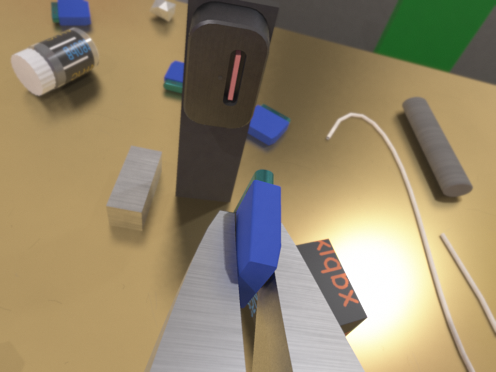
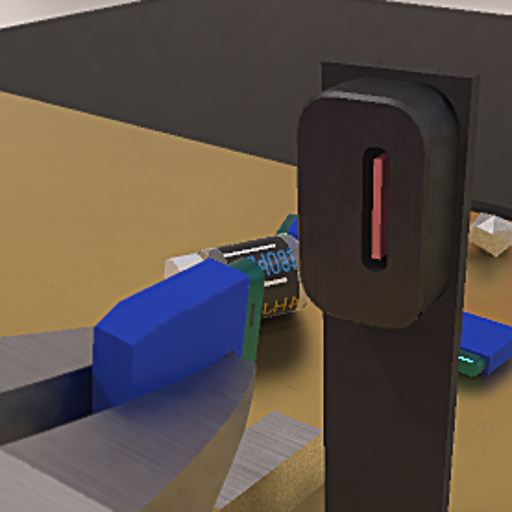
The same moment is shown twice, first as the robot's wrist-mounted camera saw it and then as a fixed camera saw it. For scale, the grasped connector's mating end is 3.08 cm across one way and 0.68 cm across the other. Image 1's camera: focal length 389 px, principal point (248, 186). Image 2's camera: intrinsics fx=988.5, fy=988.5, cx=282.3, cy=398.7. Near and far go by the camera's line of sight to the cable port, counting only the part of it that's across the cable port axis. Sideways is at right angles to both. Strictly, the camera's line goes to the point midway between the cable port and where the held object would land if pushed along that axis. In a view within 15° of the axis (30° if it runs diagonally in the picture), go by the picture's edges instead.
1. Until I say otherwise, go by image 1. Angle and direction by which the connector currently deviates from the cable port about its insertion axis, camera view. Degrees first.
9° clockwise
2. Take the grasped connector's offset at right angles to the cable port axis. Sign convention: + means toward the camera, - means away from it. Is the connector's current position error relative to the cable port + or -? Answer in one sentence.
The error is -.
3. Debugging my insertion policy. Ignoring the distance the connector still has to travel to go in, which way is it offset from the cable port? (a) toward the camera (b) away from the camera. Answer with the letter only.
b
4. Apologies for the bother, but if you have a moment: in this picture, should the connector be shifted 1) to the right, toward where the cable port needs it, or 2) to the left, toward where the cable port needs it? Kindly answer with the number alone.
2
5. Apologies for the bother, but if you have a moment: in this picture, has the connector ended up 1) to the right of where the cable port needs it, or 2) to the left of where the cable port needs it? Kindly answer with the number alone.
1
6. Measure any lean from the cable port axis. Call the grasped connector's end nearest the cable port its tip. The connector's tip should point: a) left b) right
a
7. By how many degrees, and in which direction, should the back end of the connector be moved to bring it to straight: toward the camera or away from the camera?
2°, away from the camera
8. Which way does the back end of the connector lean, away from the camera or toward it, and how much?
Toward the camera, 2 degrees.
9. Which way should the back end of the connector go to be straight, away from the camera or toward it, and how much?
Away from the camera, 2 degrees.
